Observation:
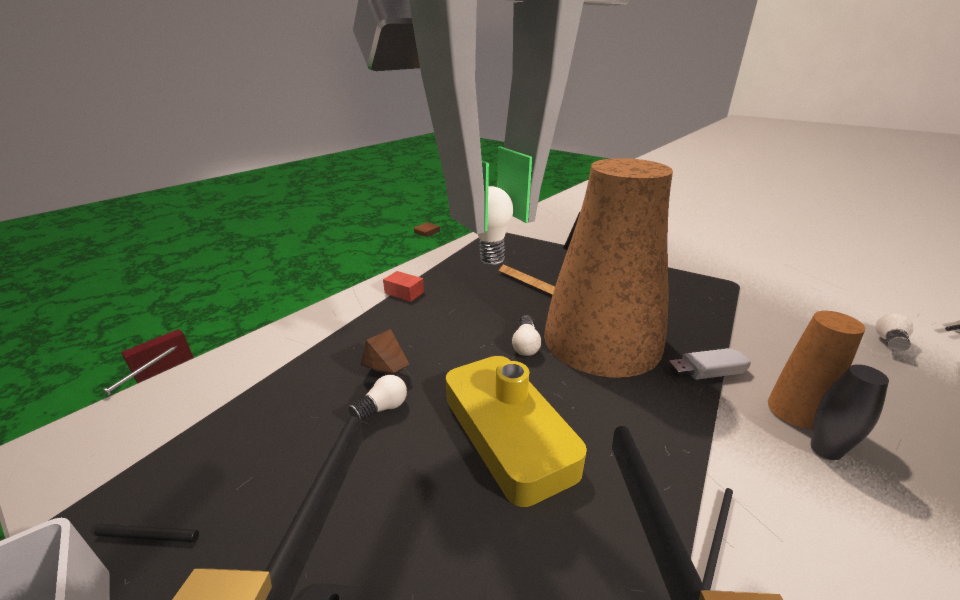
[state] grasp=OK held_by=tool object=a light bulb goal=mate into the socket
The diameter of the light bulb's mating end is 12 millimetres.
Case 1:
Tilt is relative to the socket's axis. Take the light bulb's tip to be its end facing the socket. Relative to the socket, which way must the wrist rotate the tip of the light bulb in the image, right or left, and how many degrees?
Left, 3 degrees
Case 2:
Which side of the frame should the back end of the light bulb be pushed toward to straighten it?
Right
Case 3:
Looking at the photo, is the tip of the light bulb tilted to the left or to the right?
To the right.
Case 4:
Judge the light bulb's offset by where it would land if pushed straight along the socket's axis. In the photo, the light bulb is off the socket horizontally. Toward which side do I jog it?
The right side
